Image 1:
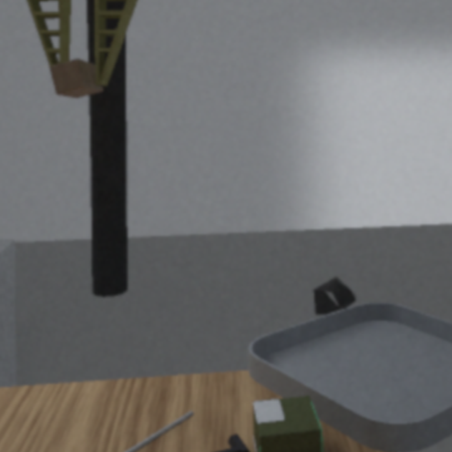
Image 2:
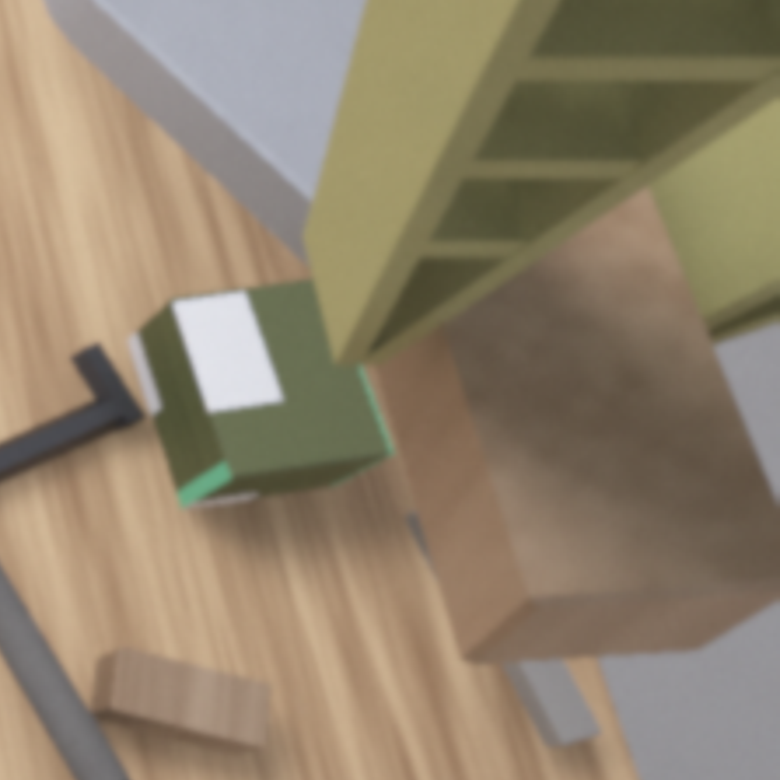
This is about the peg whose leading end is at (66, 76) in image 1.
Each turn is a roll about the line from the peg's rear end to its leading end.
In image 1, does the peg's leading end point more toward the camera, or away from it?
Toward
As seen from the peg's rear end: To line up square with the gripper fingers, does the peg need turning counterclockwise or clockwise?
Counterclockwise
